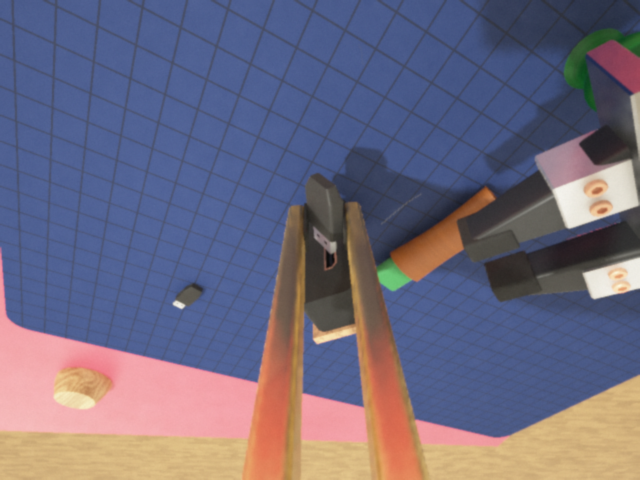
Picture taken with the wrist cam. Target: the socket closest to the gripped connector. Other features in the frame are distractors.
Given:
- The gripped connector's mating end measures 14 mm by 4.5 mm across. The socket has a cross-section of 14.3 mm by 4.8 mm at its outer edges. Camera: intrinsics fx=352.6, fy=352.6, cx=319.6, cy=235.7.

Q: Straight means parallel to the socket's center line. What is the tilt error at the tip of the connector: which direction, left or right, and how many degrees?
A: Left, 20°
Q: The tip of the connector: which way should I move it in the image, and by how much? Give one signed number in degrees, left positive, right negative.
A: -20°
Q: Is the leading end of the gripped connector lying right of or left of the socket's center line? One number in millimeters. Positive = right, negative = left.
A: 1.7
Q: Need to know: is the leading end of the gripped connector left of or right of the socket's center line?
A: right
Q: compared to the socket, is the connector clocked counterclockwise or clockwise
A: counterclockwise
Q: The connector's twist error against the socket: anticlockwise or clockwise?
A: The twist error is anticlockwise.
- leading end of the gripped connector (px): (326, 244)
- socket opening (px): (330, 256)
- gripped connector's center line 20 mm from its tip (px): (324, 209)
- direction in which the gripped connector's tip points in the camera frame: [0.06, 0.76, 0.65]
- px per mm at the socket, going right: 2.0
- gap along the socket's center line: 9.5 mm
